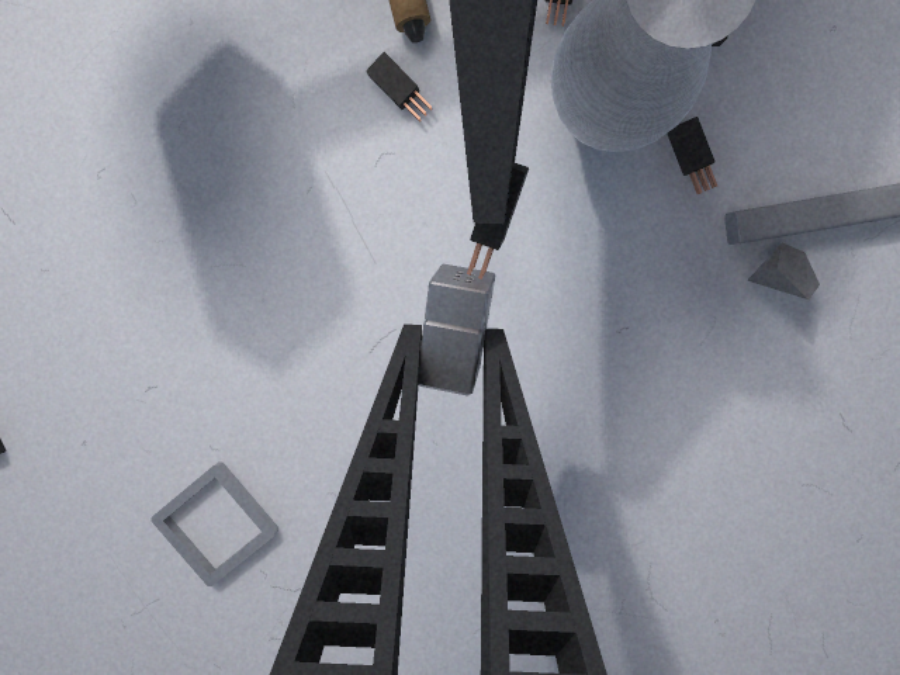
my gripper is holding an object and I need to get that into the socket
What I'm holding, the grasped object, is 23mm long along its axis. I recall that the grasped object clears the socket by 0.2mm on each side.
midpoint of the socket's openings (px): (464, 276)
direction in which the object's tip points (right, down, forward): [-0.29, 0.86, 0.42]
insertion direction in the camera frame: [-0.13, 0.91, 0.38]
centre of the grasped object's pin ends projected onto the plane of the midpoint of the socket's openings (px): (475, 279)
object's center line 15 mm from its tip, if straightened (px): (487, 200)
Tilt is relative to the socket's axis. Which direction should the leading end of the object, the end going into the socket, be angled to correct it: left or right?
right
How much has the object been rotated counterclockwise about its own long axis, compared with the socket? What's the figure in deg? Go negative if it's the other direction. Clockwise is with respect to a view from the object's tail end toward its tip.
-2
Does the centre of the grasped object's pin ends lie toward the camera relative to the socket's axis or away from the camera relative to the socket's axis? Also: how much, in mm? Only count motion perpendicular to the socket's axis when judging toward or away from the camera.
1 mm toward
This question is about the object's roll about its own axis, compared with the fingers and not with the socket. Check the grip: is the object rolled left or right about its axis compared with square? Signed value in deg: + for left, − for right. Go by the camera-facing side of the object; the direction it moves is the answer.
3
